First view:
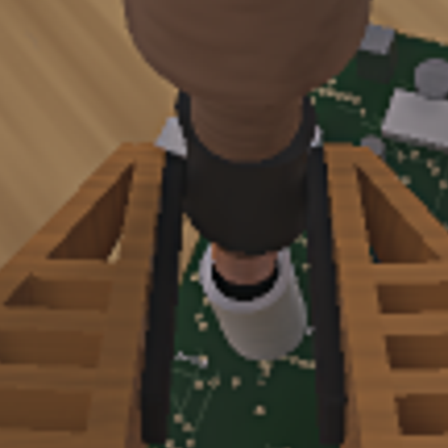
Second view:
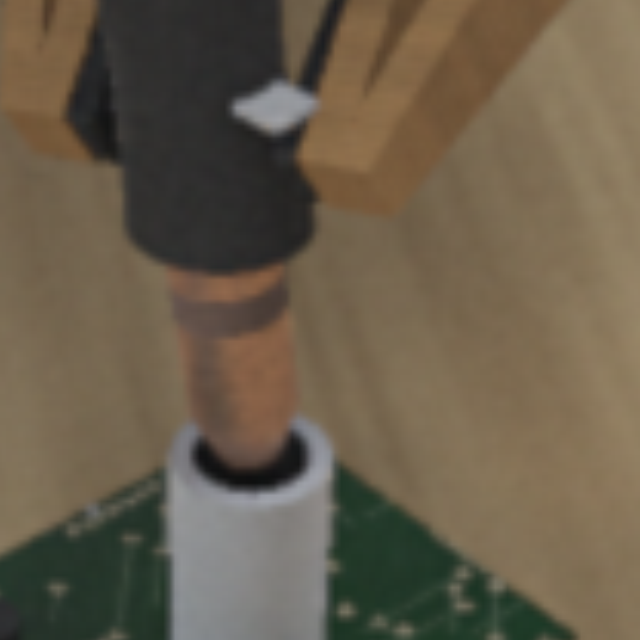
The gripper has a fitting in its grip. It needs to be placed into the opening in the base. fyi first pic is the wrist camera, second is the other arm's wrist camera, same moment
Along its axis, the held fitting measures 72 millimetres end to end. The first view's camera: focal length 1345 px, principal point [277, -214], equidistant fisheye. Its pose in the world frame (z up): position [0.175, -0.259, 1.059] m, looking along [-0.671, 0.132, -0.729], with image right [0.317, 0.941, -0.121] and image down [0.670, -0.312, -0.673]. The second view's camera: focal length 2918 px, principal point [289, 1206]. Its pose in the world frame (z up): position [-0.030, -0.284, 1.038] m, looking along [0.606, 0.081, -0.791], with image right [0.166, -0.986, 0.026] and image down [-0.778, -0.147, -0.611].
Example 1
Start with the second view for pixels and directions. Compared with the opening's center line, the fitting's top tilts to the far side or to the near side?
Far side
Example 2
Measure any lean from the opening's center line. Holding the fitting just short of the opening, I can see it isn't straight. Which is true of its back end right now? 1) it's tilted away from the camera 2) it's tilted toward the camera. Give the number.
1
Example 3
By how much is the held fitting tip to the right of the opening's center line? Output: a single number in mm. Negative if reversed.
0.0
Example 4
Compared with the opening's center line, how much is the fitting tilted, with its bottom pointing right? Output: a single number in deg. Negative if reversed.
8
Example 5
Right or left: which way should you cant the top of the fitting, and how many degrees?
Right, 8 degrees
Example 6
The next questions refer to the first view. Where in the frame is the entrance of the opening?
[245, 269]
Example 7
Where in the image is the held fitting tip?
[244, 267]
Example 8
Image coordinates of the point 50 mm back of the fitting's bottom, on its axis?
[247, 12]
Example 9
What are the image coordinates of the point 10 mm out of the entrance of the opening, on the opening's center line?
[231, 233]
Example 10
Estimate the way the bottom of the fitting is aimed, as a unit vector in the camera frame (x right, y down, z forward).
[-0.02, 0.69, 0.73]
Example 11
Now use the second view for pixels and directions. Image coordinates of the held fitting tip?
[250, 450]
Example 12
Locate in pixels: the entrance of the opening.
[251, 455]
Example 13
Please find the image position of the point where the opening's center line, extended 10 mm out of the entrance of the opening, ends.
[253, 317]
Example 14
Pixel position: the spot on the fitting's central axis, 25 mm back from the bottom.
[198, 68]
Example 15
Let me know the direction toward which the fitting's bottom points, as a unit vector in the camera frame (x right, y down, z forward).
[0.11, 0.65, 0.75]
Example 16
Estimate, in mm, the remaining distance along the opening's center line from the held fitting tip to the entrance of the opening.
0.4 mm
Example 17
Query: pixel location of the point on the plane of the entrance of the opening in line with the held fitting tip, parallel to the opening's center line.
[250, 456]
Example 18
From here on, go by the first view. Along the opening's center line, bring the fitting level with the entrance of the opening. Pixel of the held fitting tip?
[245, 268]
